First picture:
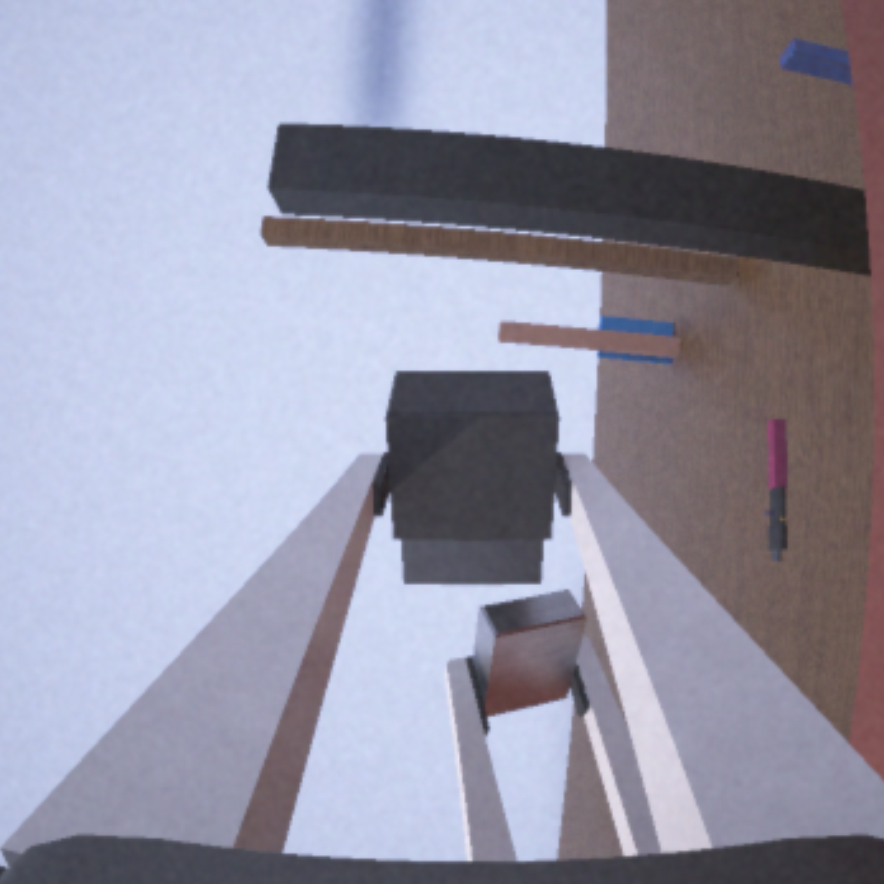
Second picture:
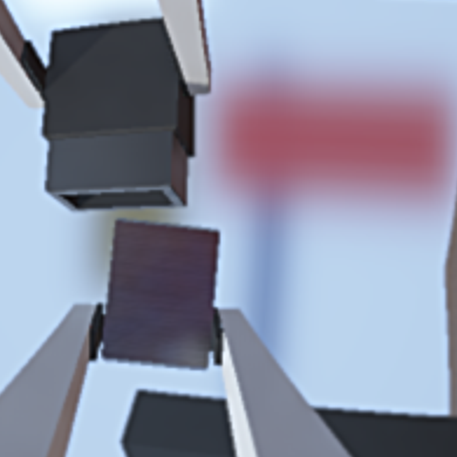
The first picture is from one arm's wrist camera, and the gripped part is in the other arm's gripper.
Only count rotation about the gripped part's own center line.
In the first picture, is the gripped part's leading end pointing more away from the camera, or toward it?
toward

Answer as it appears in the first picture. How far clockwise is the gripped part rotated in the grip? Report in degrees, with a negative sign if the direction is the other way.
-5
